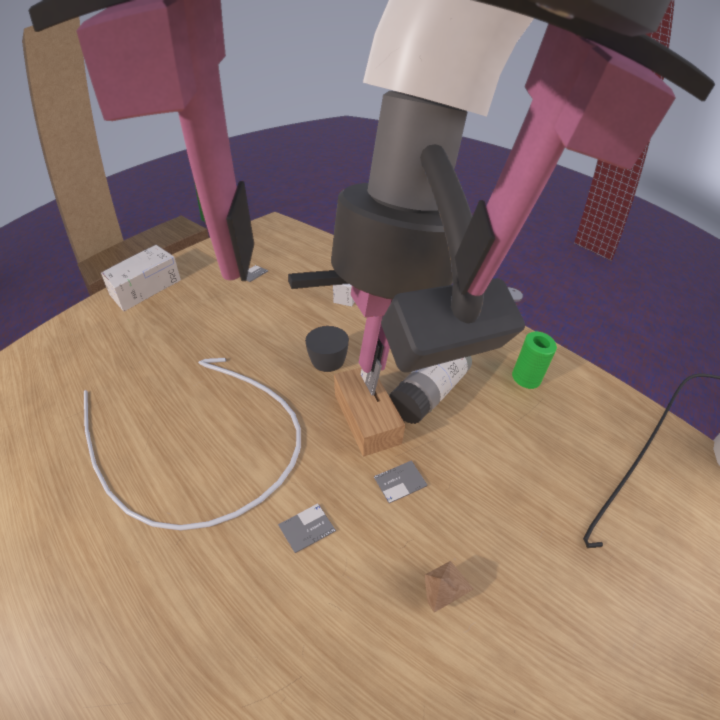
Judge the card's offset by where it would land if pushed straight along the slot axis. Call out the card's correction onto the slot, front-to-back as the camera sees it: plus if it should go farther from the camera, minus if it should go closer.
-5 mm

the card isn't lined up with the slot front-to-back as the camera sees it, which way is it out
back, away from the camera

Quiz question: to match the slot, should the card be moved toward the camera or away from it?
Toward it

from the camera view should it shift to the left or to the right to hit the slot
to the right

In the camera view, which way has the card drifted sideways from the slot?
To the left

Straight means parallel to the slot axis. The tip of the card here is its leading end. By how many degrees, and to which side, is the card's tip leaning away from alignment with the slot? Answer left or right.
7.7 degrees, left

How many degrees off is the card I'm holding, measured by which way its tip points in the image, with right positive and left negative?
-7.7°
